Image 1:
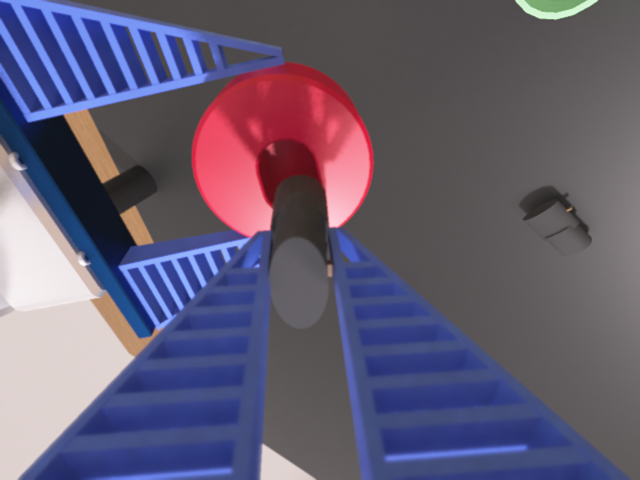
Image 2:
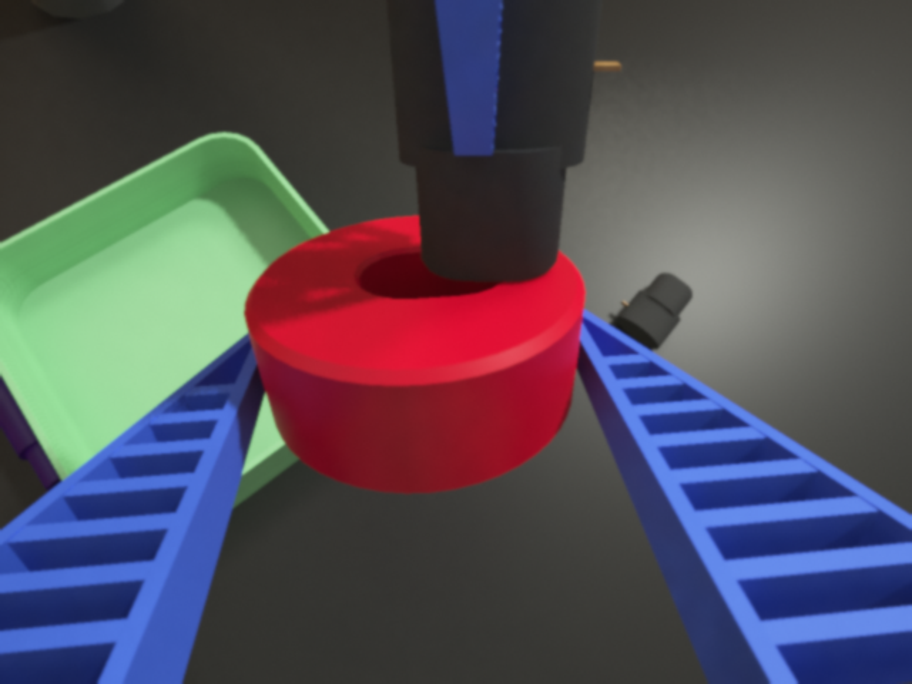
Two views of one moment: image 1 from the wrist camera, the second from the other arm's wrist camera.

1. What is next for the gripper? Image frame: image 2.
Roll the gripped fitting 10° anticlockwise, as seen from its tail end. Move the gripped fitting 8.9 mm to the left and 2.1 mm nearer to the camera. Then guide it straight in.
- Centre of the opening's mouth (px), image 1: [289, 179]
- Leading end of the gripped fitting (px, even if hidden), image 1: [301, 206]
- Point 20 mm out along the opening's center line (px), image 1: [288, 214]
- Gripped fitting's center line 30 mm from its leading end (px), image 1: [299, 269]
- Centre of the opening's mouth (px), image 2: [432, 269]
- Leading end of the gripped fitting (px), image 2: [488, 259]
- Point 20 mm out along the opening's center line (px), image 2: [424, 134]
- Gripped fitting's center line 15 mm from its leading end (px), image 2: [490, 163]
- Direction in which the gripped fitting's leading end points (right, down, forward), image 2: [0.02, 0.81, 0.58]
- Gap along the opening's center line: 0.5 mm
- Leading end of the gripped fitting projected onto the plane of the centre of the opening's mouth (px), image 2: [488, 262]
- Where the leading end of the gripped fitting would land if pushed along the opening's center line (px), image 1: [301, 205]
